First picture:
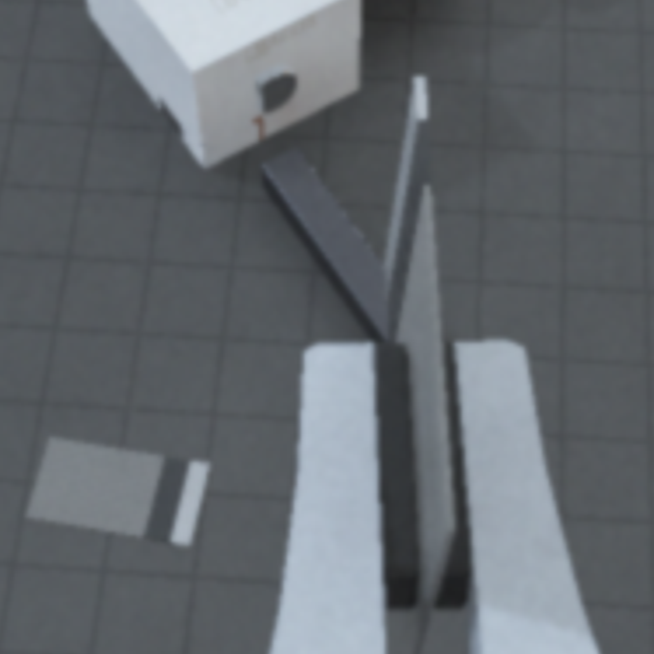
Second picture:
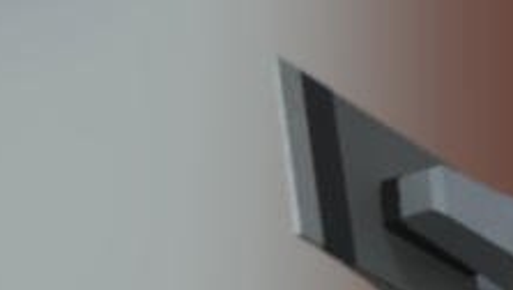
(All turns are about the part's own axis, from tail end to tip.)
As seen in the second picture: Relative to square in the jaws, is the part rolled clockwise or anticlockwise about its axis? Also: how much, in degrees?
5° anticlockwise
